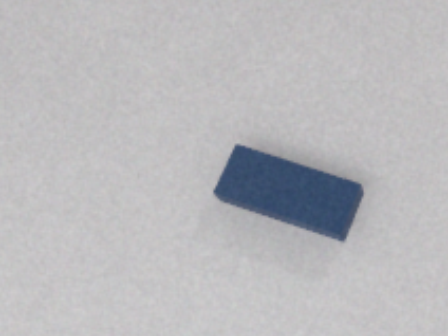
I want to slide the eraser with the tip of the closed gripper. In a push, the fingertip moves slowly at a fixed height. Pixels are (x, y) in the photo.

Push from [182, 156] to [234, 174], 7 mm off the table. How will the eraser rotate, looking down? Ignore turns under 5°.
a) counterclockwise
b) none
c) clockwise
b
